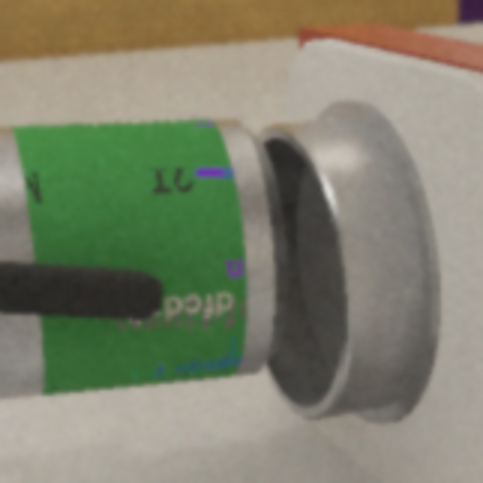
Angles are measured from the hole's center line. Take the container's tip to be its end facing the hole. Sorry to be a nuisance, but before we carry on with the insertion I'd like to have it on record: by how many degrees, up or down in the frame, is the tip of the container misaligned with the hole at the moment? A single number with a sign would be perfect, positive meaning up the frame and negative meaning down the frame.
-3°
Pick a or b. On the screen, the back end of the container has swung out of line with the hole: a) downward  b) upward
b
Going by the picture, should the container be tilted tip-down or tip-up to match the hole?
tip-up
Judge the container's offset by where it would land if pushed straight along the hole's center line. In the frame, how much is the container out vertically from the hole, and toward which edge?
3.6 mm, toward the top edge
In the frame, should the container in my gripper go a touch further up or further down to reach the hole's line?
down
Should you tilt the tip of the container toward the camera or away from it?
away
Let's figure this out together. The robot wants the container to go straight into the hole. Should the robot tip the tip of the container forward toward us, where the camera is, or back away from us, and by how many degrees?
Back away from us, 7 degrees.
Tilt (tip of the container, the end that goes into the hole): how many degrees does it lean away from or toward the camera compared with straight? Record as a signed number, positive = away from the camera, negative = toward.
-7°
